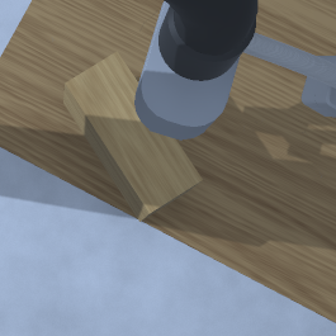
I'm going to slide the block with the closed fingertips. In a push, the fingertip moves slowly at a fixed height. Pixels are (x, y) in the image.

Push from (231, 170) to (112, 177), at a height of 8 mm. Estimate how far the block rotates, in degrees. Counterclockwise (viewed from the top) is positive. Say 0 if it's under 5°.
-44

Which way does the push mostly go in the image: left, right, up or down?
left
